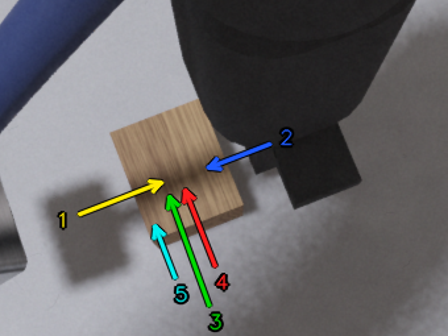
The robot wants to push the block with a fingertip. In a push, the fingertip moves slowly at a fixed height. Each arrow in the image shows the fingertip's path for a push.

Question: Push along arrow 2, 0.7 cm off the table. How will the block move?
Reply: It slides along with almost no turn.
